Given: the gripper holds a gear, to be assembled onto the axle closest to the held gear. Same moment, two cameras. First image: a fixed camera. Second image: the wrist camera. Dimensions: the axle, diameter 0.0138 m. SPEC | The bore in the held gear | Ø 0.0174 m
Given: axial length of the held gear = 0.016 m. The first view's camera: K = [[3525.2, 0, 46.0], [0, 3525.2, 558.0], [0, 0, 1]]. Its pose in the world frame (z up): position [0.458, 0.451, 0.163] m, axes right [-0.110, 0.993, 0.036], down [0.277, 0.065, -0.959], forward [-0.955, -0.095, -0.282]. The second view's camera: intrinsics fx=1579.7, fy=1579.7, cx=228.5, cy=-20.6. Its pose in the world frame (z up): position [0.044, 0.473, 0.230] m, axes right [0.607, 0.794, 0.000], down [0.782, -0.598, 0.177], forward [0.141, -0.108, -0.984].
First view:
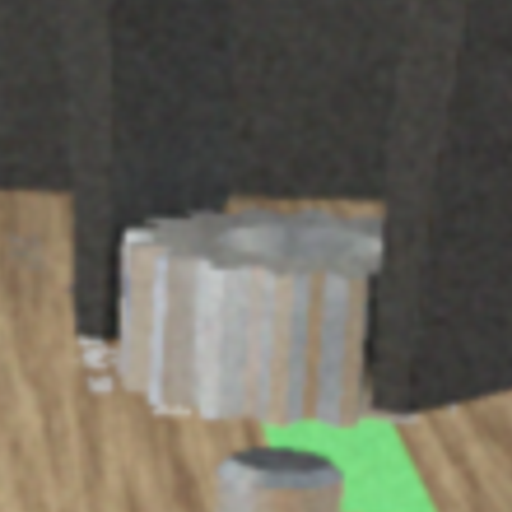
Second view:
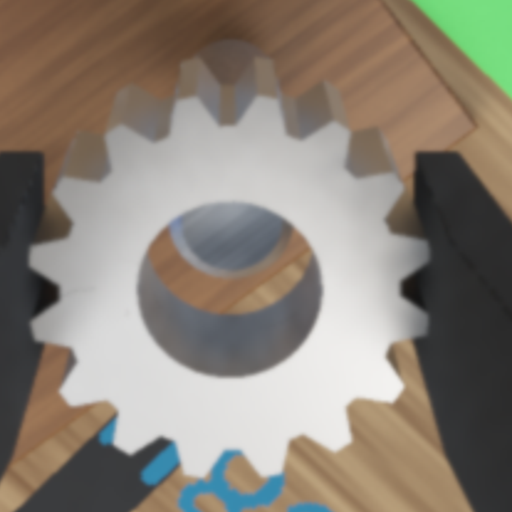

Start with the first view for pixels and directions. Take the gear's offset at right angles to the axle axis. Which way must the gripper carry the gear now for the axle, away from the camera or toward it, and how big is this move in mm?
Toward the camera, 1.3 mm.
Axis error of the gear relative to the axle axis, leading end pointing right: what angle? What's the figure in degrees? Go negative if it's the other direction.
0
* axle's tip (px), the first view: [281, 459]
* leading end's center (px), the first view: [293, 385]
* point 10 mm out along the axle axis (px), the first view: [286, 369]
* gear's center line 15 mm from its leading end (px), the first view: [301, 248]
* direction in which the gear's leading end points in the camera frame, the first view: [-0.04, 0.96, 0.28]
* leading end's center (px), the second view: [229, 234]
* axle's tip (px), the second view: [231, 222]
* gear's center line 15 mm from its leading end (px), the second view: [230, 288]
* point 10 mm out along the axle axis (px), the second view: [231, 254]
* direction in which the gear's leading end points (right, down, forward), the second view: [0.00, -0.18, 0.98]
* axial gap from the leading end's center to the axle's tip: 8.0 mm
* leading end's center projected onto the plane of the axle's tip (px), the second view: [229, 209]
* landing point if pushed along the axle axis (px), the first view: [289, 456]
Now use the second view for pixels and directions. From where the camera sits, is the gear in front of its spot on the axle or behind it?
in front
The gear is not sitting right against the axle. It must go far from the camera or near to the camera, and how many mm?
Far from the camera, by 1.5 mm.
